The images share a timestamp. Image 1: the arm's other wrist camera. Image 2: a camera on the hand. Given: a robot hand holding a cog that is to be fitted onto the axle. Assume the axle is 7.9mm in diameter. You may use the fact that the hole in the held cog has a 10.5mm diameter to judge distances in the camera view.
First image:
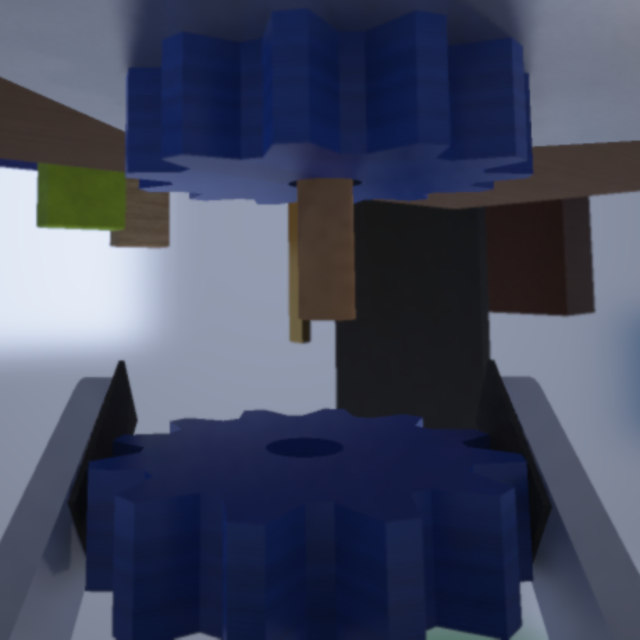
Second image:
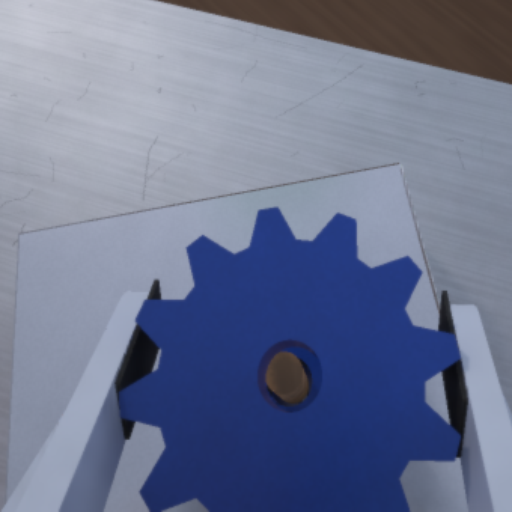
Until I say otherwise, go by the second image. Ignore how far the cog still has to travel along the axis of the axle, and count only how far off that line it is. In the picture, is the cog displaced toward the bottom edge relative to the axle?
Yes
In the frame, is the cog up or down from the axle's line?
It's down from the line in the frame.
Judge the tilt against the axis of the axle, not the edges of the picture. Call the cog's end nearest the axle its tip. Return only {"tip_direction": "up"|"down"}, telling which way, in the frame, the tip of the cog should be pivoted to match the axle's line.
{"tip_direction": "down"}
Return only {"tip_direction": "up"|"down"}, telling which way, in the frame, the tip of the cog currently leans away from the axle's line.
{"tip_direction": "up"}
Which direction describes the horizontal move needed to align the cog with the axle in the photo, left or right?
Left
